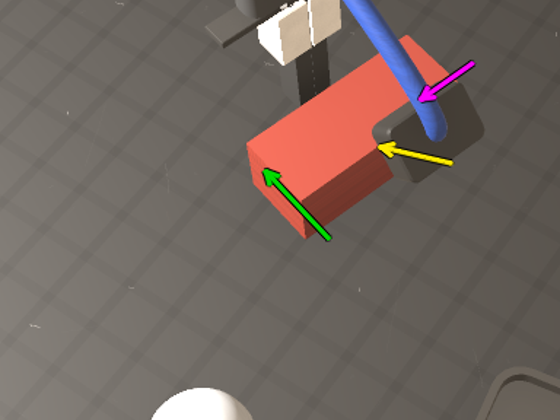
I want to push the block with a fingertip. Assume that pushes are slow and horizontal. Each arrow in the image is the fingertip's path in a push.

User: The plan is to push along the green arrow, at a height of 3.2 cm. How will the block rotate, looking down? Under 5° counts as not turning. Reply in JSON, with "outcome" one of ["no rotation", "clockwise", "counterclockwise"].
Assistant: {"outcome": "clockwise"}
